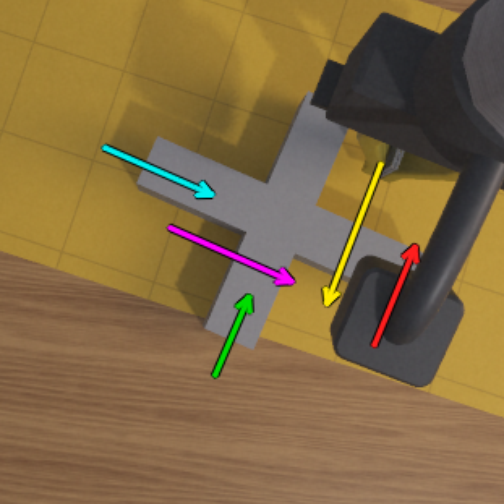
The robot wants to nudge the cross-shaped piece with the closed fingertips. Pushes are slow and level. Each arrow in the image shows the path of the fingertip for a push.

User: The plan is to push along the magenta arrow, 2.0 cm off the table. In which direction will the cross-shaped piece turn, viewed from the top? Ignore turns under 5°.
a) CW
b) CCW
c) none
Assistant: b
